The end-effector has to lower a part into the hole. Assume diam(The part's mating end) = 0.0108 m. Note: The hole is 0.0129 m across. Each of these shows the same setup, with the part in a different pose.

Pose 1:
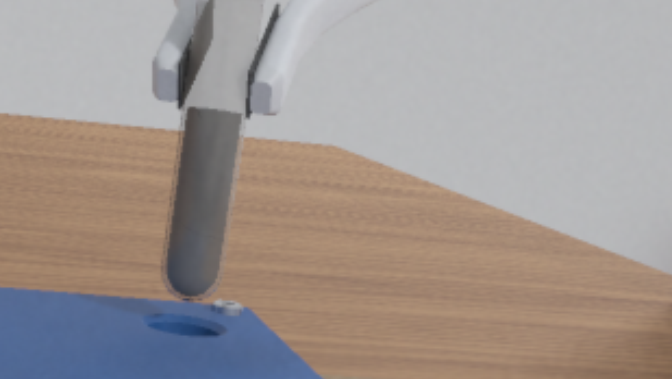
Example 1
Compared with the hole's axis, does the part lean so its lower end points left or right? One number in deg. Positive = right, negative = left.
0
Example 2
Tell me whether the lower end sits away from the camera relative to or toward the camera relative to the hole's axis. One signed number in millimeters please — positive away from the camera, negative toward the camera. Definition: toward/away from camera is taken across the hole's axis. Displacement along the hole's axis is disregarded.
0
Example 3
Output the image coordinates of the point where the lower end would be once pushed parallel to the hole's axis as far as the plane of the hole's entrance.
x=184, y=325

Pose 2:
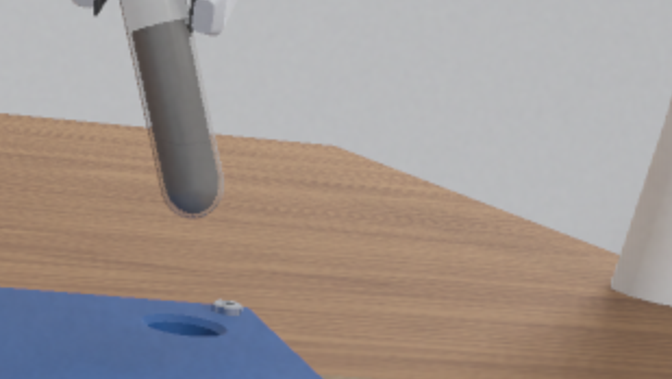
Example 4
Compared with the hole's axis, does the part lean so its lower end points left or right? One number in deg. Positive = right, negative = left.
20
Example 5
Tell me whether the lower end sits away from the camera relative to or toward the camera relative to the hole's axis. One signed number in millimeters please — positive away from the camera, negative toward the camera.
0
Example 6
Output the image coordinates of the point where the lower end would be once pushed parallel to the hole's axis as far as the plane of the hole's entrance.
x=183, y=325
